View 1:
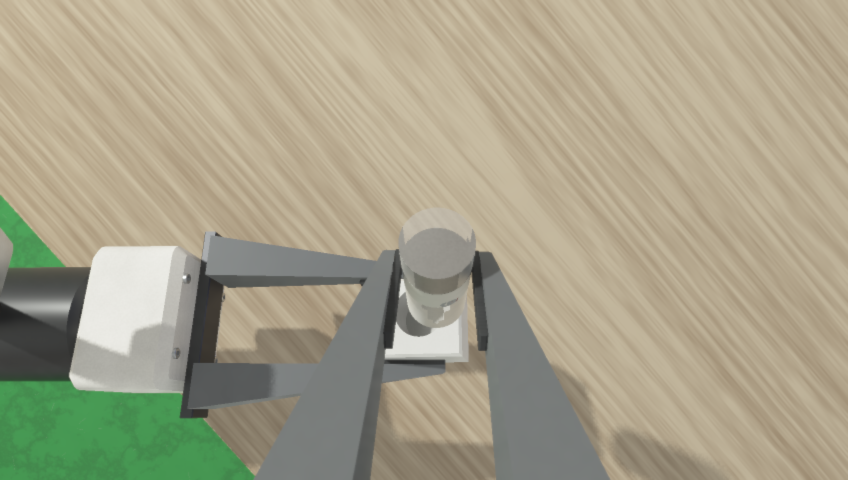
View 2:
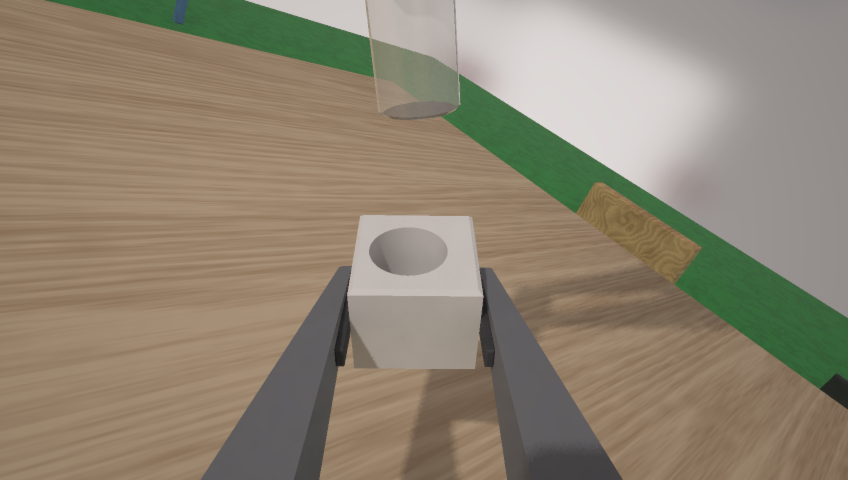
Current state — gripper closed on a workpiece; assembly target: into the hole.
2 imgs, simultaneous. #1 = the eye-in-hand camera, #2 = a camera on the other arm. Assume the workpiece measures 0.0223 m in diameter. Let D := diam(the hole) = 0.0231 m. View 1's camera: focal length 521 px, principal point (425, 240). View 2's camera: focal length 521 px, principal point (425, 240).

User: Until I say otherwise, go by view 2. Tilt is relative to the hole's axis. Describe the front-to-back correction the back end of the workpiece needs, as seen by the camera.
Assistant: Leaning toward the camera

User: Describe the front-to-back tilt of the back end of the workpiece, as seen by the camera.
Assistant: Leaning away from the camera

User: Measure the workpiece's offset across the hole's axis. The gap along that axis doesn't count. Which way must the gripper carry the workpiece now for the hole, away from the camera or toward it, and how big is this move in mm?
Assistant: Toward the camera, 13.8 mm.

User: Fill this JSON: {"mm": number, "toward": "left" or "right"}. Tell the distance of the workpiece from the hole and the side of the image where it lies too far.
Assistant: {"mm": 2.8, "toward": "right"}

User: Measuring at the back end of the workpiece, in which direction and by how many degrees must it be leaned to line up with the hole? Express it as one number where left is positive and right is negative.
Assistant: -5°

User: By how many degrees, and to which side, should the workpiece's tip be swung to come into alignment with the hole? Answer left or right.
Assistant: 5 degrees, left

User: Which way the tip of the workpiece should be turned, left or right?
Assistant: It should be turned to the left.
